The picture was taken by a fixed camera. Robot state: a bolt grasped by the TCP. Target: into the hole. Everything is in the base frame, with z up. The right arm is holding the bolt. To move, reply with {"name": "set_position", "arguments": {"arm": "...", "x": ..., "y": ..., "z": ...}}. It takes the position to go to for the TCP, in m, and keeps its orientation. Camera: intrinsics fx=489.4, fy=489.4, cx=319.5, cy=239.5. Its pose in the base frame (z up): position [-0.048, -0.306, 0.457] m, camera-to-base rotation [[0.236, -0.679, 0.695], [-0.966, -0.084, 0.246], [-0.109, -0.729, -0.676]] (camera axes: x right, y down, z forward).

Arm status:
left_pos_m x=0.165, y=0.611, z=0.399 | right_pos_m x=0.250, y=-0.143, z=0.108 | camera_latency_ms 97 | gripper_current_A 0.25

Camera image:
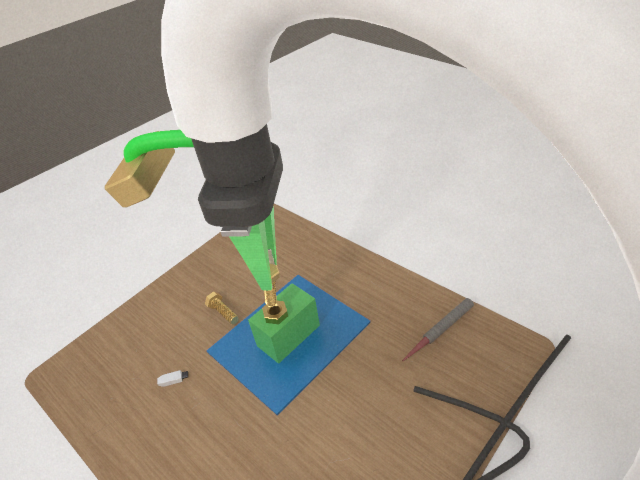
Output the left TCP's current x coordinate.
0.165
